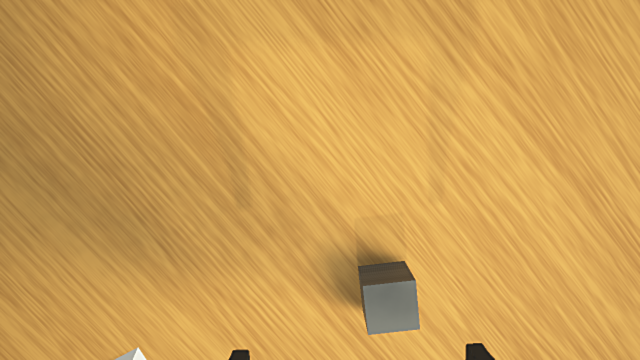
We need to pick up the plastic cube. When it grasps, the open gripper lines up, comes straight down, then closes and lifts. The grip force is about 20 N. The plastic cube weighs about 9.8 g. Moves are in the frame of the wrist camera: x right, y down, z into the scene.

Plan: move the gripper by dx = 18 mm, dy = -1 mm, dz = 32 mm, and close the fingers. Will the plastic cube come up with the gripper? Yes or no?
Yes
